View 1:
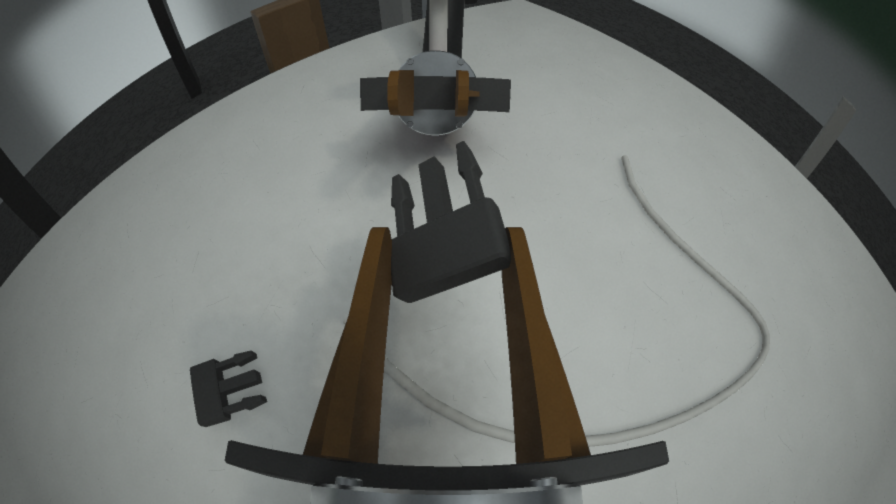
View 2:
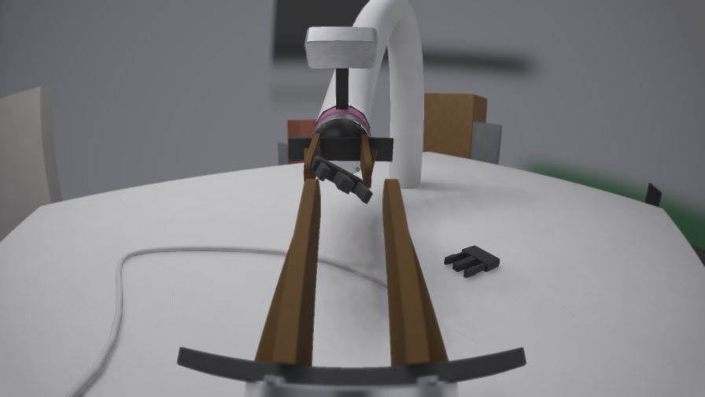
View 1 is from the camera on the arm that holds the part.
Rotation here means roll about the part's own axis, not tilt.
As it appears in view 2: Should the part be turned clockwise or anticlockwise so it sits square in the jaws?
anticlockwise
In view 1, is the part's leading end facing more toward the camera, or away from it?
away
